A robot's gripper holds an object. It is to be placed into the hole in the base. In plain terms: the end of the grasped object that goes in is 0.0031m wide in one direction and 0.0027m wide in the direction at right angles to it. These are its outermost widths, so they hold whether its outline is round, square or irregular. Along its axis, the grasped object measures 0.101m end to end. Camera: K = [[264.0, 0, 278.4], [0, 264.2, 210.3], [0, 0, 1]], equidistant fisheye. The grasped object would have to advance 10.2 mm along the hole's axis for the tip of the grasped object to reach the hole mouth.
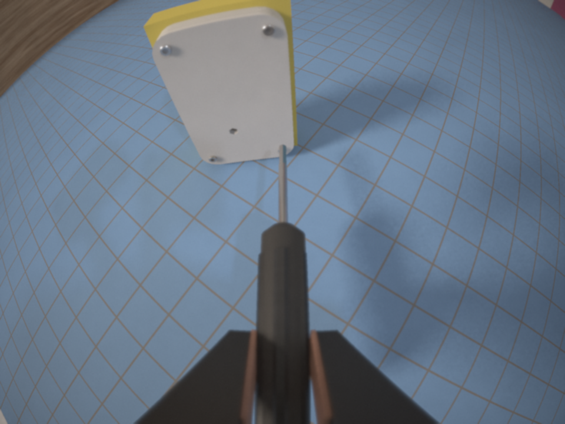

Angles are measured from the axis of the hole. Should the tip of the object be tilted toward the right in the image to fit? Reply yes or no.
no
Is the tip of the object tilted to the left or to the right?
The tip is tilted to the right.
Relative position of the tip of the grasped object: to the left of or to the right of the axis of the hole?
Right
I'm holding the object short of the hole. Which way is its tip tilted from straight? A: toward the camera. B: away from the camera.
B
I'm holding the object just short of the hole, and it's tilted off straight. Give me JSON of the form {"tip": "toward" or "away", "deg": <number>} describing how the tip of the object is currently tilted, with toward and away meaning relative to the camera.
{"tip": "away", "deg": 5}
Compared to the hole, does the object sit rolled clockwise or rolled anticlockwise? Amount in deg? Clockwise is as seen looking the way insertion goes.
Unclear from this view: probably between 40 degrees clockwise and 5 degrees anticlockwise. A closer look or another angle would help.
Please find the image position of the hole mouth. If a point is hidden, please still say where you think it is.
[233, 131]
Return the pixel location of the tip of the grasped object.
[282, 146]
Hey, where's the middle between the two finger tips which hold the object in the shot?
[283, 343]
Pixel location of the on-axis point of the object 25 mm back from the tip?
[283, 199]
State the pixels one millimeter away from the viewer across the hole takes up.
1.7
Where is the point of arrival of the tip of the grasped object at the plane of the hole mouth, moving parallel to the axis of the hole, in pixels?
[280, 128]
